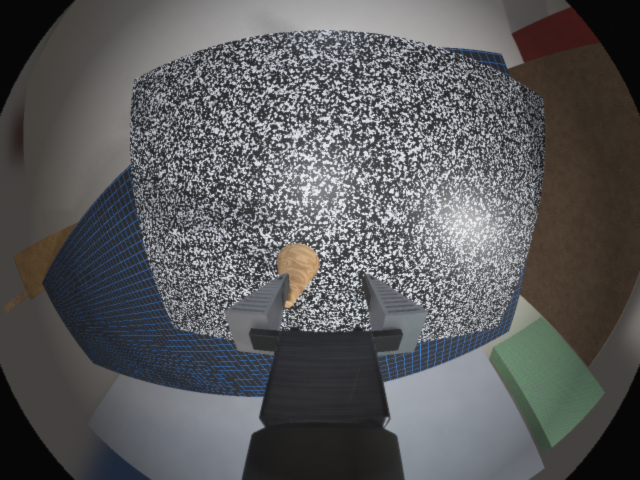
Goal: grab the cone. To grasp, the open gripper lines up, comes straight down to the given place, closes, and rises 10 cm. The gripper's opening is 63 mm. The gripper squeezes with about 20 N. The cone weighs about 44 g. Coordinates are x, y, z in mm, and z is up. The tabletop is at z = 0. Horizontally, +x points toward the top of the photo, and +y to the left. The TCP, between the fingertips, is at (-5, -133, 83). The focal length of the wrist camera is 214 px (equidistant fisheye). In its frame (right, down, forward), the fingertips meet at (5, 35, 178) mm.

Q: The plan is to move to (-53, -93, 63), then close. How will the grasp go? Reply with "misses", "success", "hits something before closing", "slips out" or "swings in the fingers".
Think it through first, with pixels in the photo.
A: Open fingertips: (259, 306) and (318, 309)
Their height above the table: 63 mm
Way in: clear.
Between the pads: nothing. They close 5 mm to the side of it.
Answer: misses

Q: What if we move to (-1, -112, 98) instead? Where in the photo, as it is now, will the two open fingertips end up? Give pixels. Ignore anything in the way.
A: (260, 284) and (340, 286)

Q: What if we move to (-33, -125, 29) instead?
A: (291, 276) and (347, 276)

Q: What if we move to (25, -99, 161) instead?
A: (199, 304) and (321, 313)

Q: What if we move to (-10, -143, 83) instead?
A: (301, 285) and (373, 284)
